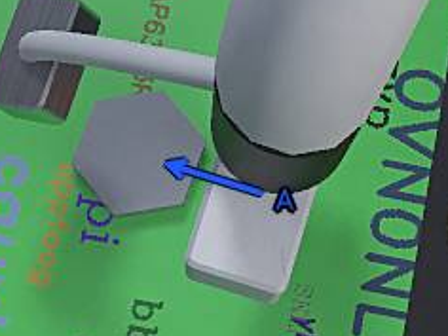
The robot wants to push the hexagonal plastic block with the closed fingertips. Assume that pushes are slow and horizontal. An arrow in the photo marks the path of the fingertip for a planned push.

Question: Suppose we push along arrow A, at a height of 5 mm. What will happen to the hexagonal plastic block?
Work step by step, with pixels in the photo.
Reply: The push goes from (260, 192) to (168, 164).
In the photo, it goes mostly left.
The center of mass is at (139, 153).
The push's line passes through the center of mass.
Pushing left, through the center of mass, slides it with almost no turn.
Answer: It slides along with almost no turn.
